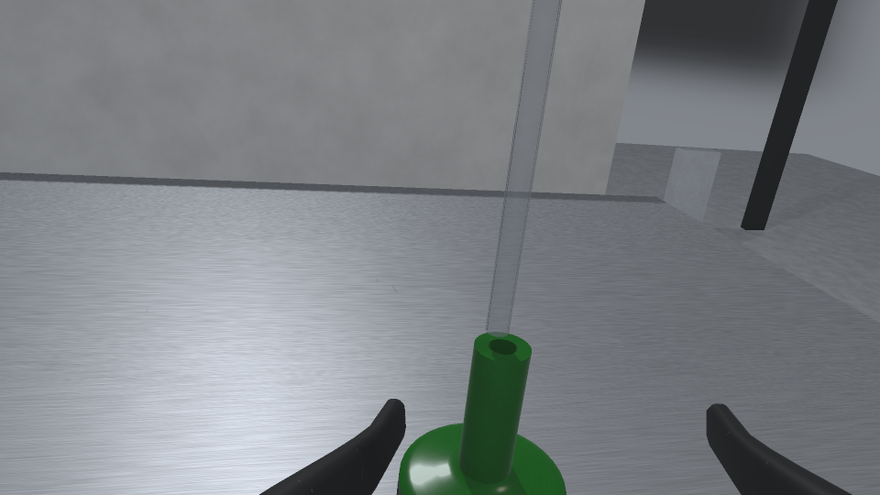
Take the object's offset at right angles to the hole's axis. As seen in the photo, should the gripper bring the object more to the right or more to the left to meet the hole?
It should bring it more to the right.
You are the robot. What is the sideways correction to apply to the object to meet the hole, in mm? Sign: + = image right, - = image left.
+1.7 mm
